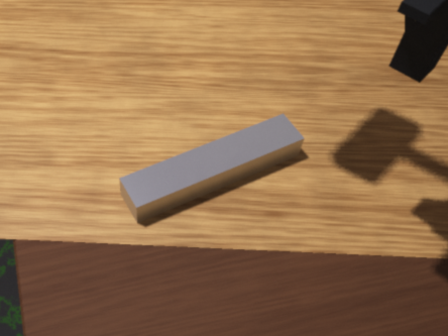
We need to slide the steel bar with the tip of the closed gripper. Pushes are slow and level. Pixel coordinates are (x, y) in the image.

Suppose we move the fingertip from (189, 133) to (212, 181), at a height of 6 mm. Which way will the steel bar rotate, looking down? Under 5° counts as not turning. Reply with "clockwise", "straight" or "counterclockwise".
counterclockwise
